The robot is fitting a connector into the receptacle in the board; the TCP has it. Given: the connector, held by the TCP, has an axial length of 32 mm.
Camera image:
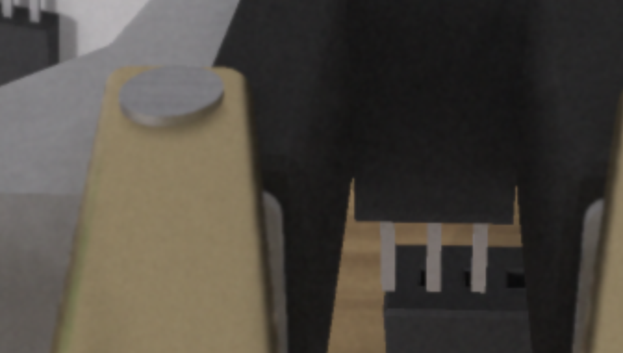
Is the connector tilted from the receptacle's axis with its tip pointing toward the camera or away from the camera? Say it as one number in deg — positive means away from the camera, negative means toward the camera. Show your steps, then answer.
If it were straight, the connector would be seen about 38° from end-on
It's seen about 44° from end-on
Its tail end leans 44 - 38 = 6° away from the camera, so its tip points toward the camera
Final answer: -6

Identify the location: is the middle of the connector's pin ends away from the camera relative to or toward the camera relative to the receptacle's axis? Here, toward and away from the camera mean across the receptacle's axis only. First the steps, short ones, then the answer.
Tip at [433, 286], receptacle at [473, 277]
Gap along the axis ≈ 1.5 mm
Pushed straight in, it lands at [433, 298]
Its miss has a component of 20.2 px toward the camera
Scale that way ≈ 10.25 px/mm
Offset = 20.2 / 10.25 = 2.0 mm
Final answer: toward

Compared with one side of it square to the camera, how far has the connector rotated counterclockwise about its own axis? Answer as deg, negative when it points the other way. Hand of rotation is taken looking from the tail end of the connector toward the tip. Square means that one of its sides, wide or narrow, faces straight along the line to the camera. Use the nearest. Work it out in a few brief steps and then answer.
Across its tip, its midline runs from [382, 285] to [484, 287]
Square to the camera, that would run from [381, 285] to [484, 286]
So it's rolled about 0°
Final answer: 0

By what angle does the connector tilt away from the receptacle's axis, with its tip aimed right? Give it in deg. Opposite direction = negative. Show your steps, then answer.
Tip at [433, 286]
20 mm back along its center line: [436, 77]
If it were straight, that would be at [427, 94]
The difference has a component of 9.4 px right
At about 14.66 px/mm, that's 9.4 / 14.66 = 0.6 mm
Its tail end leans asin(0.6 / 20) = 2° that way, so its tip points left
Final answer: -2

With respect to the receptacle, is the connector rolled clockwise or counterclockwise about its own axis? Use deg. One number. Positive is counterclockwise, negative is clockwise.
2

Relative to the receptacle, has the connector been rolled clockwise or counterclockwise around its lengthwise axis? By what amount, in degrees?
counterclockwise, 2 degrees

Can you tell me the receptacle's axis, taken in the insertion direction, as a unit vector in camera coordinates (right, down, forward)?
[0.01, 0.81, 0.58]

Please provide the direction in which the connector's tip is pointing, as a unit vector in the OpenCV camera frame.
[-0.02, 0.86, 0.50]
